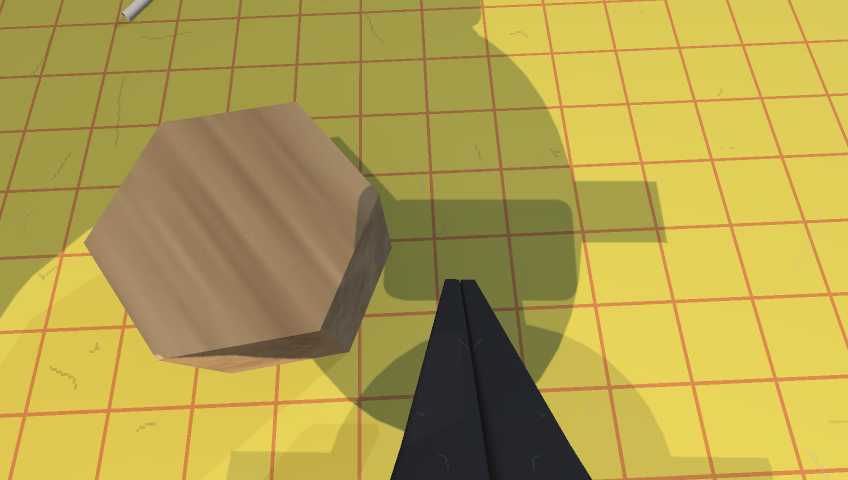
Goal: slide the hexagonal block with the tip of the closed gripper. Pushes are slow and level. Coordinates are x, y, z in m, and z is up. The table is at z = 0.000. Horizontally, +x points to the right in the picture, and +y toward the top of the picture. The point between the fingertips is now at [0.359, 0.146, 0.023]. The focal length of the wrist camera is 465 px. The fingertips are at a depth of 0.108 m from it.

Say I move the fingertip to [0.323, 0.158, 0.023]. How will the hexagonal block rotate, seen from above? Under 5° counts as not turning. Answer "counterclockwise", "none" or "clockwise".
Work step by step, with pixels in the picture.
The push goes from [458, 308] to [311, 259].
In the picture, it goes mostly left.
The center of mass is at [261, 245]. Projected to the push's height, it's at [255, 239].
The push's line passes through the center of mass.
Pushing left, through the center of mass, slides it with almost no turn.
Answer: none
